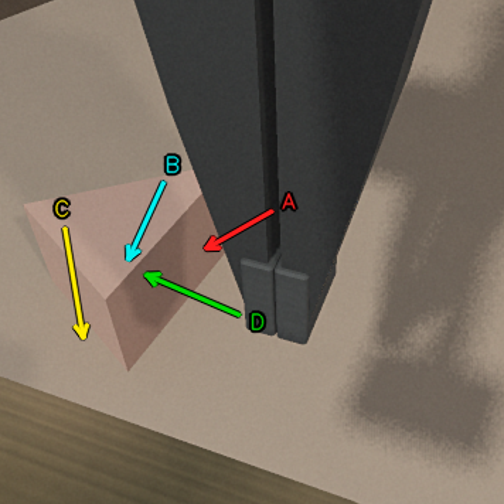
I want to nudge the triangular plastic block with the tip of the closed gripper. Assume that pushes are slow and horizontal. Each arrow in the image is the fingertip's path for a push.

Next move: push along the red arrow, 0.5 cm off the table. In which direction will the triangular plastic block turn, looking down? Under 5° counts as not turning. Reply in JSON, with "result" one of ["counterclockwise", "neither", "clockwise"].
{"result": "neither"}
